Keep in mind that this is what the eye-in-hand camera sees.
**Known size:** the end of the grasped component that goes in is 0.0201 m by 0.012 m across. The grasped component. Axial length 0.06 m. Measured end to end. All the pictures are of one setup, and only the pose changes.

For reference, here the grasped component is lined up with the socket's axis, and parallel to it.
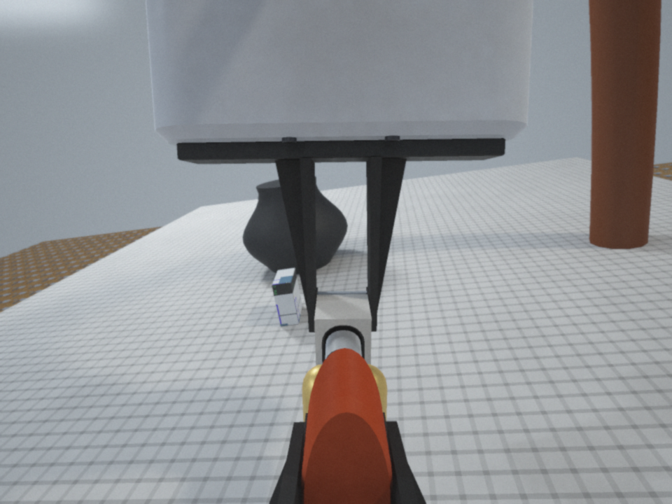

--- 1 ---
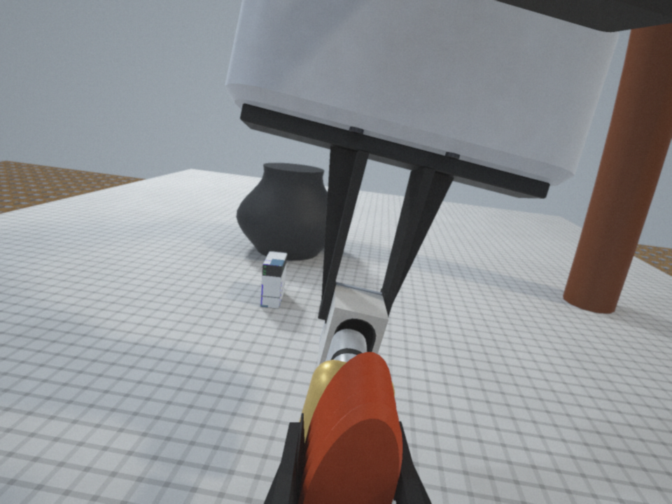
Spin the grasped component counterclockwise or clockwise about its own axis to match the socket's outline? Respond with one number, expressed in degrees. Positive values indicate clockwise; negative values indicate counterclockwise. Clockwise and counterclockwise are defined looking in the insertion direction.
-1
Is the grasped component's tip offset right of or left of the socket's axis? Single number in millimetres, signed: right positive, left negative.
-2
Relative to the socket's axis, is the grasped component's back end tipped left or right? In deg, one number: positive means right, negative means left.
-1
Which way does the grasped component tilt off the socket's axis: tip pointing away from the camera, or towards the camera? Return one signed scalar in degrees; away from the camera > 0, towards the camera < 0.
-1
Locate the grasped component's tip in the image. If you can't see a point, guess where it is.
[345, 353]
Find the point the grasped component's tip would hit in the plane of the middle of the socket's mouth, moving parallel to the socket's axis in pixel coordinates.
[345, 347]

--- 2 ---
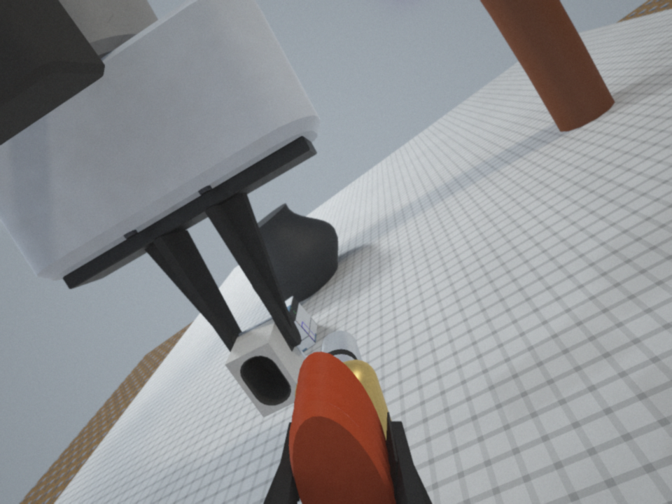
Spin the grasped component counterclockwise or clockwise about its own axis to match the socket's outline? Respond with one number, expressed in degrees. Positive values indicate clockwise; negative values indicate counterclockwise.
-12
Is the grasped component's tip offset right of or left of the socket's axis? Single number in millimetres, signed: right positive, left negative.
+27
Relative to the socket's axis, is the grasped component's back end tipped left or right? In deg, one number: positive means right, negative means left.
0
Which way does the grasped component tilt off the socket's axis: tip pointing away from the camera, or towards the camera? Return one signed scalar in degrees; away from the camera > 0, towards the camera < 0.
0
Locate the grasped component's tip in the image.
[343, 354]
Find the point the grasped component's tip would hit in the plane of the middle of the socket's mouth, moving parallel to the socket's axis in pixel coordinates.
[342, 341]

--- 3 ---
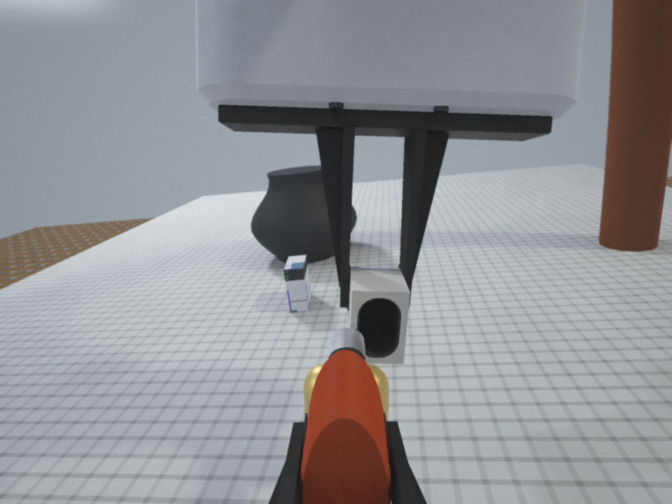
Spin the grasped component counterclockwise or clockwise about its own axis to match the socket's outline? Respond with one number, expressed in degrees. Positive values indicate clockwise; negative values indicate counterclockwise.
+3
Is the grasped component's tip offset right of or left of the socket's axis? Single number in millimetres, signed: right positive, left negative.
-12
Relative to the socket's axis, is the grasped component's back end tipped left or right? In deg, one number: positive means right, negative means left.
-2
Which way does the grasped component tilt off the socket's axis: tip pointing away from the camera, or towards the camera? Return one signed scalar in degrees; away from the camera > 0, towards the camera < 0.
-2
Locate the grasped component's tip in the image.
[347, 351]
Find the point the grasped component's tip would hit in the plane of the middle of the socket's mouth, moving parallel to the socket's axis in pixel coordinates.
[346, 351]

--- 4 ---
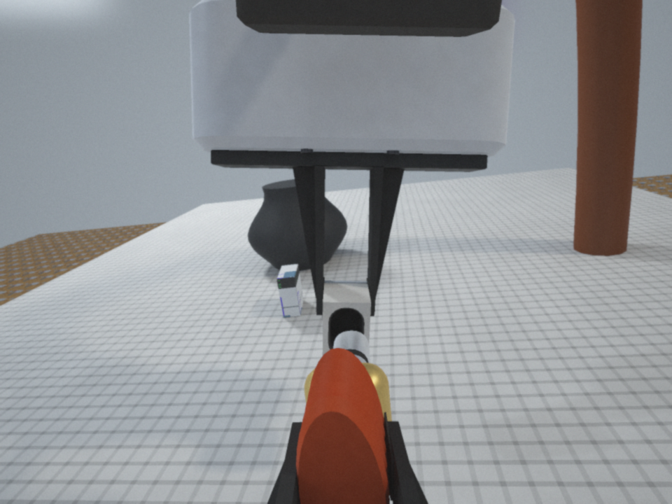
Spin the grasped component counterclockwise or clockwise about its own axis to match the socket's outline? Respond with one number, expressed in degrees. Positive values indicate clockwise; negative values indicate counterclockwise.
+7
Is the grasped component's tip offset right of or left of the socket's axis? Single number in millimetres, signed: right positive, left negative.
+2
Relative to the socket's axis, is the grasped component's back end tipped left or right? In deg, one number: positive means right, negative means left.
-4
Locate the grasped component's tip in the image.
[352, 355]
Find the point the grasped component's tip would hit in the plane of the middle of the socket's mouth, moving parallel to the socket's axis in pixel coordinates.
[350, 321]

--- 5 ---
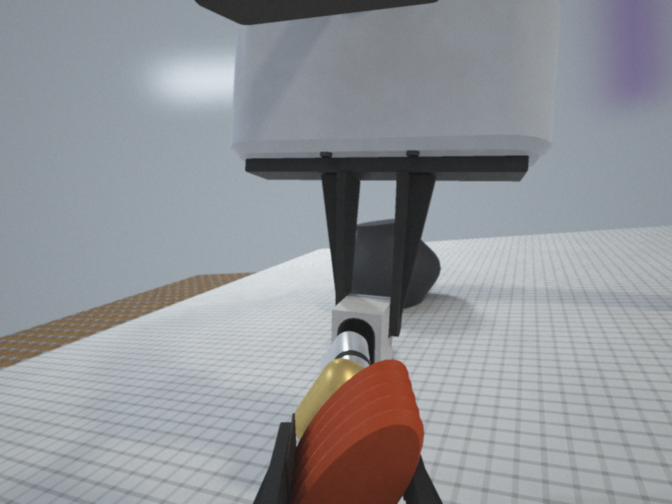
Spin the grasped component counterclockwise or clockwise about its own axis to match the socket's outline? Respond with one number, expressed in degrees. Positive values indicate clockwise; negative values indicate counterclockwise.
-32
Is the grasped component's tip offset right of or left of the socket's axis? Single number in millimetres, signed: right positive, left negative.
-1
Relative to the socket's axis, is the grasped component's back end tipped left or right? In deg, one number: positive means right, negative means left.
+18
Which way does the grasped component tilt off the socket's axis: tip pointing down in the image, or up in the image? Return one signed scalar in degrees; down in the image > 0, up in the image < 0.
-8
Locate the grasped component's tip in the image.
[343, 354]
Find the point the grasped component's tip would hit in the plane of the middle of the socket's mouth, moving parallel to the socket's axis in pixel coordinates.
[353, 341]

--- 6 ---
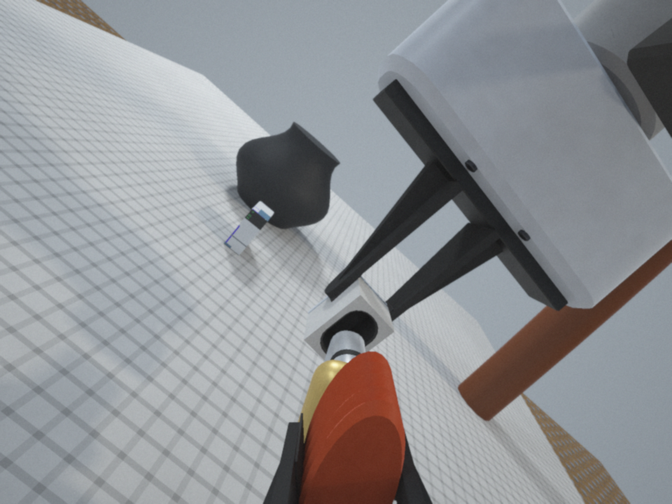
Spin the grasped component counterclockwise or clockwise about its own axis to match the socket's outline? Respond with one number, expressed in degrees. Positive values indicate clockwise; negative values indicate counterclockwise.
+33
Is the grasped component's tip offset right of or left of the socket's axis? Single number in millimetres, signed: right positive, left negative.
-2
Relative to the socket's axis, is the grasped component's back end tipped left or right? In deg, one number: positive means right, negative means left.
0
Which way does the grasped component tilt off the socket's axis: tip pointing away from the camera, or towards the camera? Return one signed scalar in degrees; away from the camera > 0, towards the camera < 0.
0
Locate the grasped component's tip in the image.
[343, 355]
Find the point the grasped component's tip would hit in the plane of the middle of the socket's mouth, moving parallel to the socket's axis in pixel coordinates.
[343, 341]

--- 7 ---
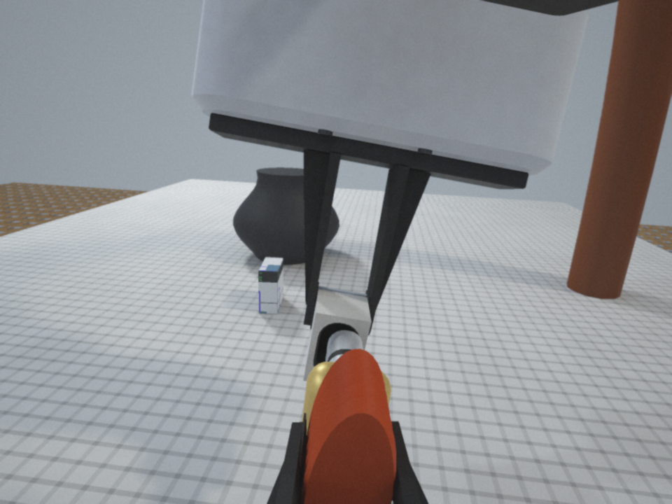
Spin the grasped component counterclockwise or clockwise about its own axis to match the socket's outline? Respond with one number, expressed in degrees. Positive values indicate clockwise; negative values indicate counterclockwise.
+3
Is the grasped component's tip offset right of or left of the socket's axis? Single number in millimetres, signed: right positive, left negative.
+2
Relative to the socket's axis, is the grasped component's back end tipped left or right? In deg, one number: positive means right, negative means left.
0
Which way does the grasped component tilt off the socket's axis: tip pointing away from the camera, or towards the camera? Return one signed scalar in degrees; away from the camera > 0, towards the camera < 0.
0
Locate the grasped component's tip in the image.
[343, 354]
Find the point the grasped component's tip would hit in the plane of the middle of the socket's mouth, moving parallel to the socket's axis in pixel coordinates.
[343, 352]
